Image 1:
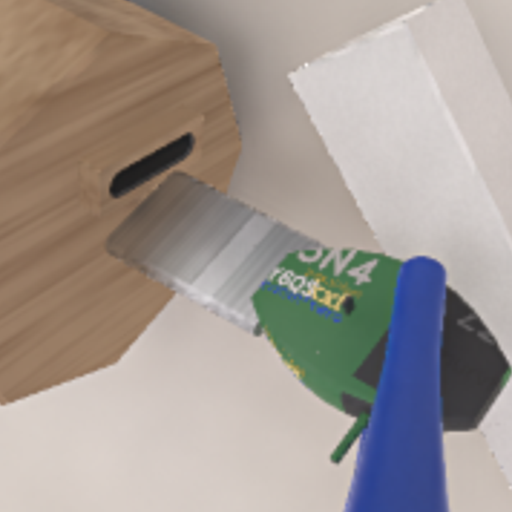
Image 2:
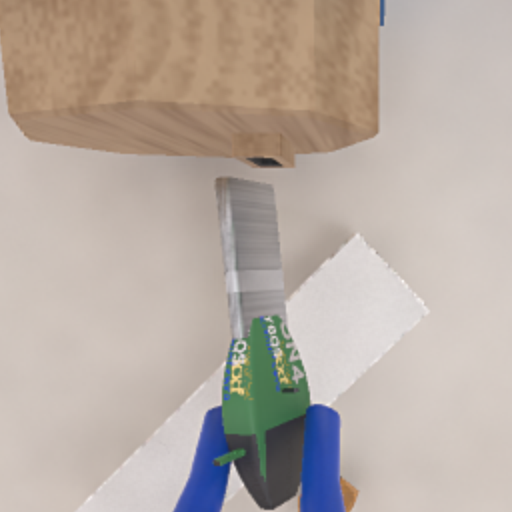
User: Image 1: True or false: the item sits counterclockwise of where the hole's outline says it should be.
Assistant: True.
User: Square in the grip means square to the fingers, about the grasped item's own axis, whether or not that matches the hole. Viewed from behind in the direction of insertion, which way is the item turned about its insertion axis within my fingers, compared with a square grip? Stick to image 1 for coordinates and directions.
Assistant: Anticlockwise
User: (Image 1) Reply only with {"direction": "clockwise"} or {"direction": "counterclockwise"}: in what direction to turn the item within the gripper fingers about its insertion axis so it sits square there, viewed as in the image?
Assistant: {"direction": "clockwise"}
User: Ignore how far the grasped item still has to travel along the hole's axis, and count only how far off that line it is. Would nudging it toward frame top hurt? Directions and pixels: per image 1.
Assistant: No
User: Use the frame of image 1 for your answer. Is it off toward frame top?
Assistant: No
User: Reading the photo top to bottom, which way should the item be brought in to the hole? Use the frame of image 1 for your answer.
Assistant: Toward the top
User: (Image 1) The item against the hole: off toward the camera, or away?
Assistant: toward the camera
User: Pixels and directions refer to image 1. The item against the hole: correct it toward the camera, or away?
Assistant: away
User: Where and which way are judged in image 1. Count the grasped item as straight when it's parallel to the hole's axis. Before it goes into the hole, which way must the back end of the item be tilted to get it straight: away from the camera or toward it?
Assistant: The back end must be tilted 7° away from the camera.
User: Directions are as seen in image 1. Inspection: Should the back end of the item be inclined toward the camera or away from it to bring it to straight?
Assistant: The back end should be inclined 7° away from the camera.
